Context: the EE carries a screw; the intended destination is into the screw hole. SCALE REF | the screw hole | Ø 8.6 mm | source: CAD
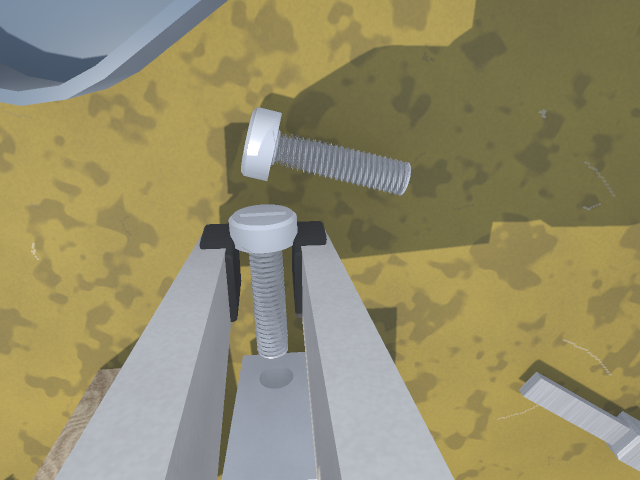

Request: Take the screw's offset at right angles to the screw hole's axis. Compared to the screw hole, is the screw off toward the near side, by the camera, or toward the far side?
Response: Toward the far side, 2.7 mm.

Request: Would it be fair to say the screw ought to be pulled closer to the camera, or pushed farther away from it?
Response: pulled

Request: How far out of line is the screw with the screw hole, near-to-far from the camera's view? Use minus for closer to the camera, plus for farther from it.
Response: +2.7 mm
